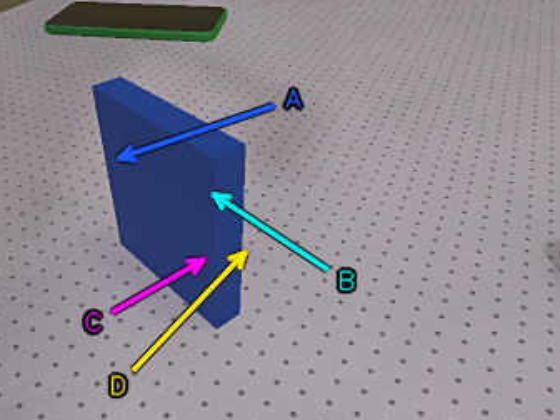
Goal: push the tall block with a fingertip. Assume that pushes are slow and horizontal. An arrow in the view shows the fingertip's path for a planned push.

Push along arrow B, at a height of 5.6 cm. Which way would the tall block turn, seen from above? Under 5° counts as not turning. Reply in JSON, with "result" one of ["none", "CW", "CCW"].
{"result": "none"}
